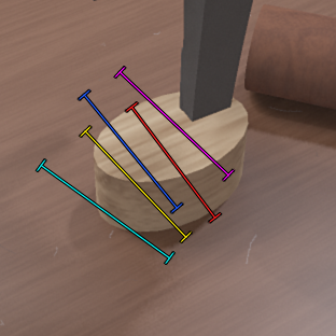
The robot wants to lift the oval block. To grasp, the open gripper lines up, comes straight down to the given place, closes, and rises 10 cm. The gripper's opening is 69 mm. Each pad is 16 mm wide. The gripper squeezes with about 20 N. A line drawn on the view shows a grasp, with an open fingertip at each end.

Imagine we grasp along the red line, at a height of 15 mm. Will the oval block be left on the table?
No.
